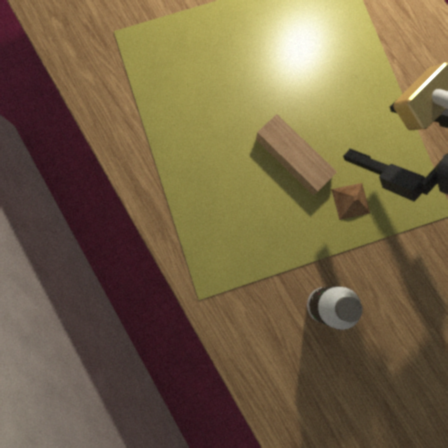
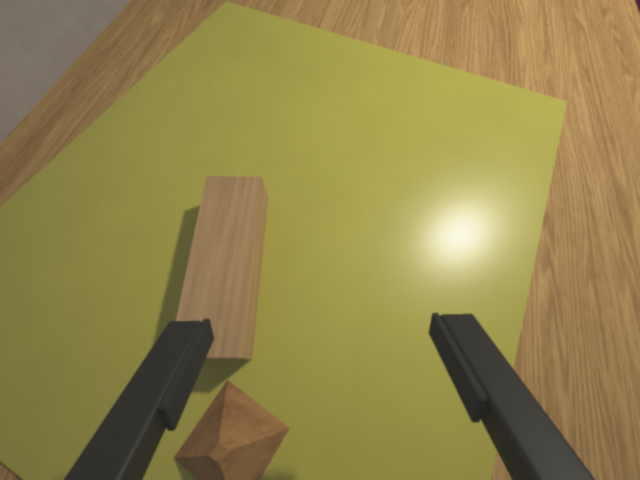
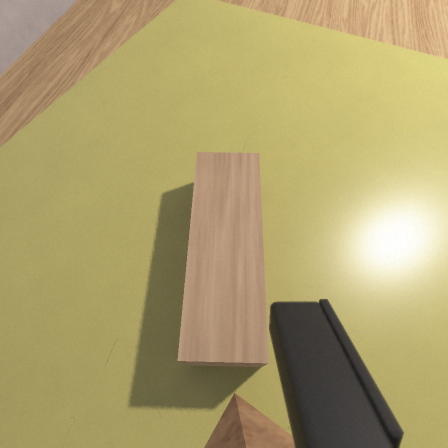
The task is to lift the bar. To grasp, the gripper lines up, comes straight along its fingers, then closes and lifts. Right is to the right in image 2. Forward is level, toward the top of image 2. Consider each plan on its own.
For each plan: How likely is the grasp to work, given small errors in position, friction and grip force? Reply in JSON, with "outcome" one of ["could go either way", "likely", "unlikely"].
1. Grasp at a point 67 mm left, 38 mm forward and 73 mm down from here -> {"outcome": "likely"}
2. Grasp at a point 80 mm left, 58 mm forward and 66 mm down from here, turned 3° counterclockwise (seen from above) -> {"outcome": "could go either way"}
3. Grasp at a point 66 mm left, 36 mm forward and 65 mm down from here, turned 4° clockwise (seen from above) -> {"outcome": "unlikely"}
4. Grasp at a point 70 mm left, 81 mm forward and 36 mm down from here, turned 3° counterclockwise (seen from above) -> {"outcome": "unlikely"}
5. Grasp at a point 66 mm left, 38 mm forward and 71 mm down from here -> {"outcome": "likely"}
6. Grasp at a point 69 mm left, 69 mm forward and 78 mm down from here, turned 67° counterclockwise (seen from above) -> {"outcome": "unlikely"}
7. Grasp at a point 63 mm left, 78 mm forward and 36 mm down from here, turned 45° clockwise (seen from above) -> {"outcome": "unlikely"}
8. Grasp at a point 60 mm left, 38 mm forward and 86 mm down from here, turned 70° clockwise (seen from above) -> {"outcome": "unlikely"}
